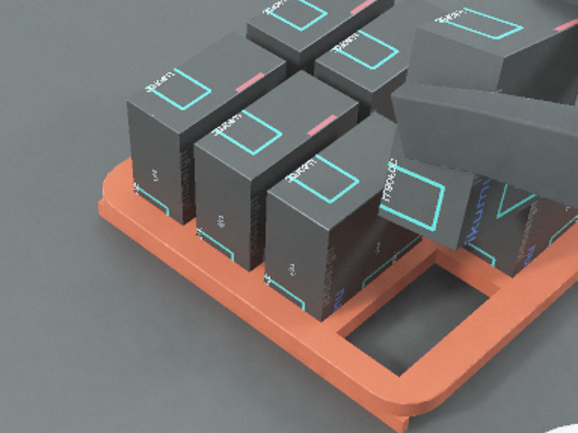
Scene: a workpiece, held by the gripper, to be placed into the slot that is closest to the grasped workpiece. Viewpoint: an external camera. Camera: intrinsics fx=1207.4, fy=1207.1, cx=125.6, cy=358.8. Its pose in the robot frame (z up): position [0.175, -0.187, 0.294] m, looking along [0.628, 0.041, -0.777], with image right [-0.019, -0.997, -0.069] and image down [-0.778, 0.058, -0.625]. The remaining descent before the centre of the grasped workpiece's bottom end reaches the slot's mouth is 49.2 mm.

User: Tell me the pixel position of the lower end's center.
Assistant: [465, 205]

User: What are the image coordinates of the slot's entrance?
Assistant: [419, 310]

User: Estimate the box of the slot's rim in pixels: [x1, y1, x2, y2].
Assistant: [335, 248, 501, 377]

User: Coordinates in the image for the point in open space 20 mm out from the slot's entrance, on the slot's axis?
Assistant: [427, 265]

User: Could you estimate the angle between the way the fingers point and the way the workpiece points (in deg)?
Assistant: 75 degrees

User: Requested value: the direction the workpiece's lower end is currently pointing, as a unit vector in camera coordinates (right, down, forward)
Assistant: [-0.06, 0.81, 0.58]

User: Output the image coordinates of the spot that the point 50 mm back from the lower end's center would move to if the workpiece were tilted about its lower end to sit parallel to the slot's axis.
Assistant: [496, 52]

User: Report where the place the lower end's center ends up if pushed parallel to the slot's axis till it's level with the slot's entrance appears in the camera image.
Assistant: [440, 323]

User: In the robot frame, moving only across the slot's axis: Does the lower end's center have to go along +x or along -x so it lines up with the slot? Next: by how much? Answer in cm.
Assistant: +x, 0.58 cm

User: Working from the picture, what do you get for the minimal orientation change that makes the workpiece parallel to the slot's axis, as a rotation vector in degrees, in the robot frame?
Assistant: [-8, -15, 0]

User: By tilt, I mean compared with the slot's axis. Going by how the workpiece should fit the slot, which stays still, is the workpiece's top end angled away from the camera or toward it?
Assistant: The top end is angled 17 degrees away from the camera.

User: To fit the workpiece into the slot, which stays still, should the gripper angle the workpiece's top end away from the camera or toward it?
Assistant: Angle the top end 17 degrees toward the camera.

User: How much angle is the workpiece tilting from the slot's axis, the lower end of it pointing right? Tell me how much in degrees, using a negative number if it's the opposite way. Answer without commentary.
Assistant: -2

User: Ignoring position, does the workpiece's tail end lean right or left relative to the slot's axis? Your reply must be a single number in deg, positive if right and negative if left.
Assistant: 2

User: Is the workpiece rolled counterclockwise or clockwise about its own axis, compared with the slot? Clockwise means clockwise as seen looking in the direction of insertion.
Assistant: Counterclockwise

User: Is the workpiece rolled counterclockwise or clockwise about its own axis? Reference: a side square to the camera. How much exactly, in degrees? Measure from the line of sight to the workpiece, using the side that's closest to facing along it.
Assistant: Clockwise, 25 degrees

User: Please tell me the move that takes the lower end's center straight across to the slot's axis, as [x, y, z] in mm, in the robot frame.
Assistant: [5.8, 5.4, 0.0]

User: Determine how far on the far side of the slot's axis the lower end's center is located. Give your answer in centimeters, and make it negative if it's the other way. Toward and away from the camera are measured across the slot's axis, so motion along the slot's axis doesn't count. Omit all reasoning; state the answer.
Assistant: -0.39

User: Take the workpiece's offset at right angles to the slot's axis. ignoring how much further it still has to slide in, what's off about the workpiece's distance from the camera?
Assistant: it's too close

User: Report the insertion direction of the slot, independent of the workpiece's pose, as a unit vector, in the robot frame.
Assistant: [0.00, 0.00, -1.00]
